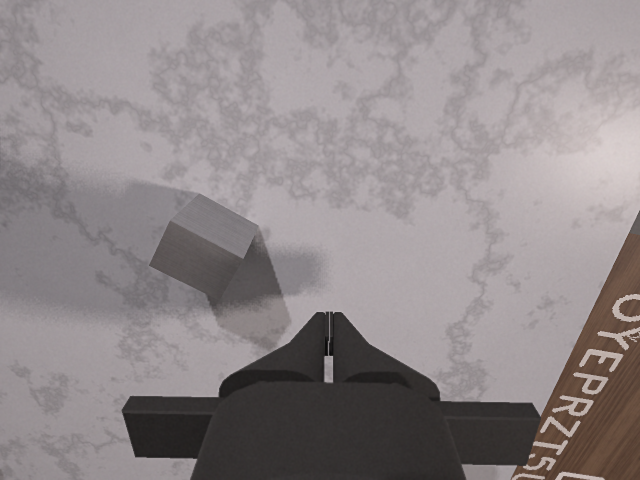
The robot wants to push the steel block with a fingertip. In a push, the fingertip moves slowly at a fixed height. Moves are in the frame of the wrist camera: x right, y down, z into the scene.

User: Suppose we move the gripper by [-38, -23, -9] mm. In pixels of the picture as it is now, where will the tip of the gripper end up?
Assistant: [229, 264]

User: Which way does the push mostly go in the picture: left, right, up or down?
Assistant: left

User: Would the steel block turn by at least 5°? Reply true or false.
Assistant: false
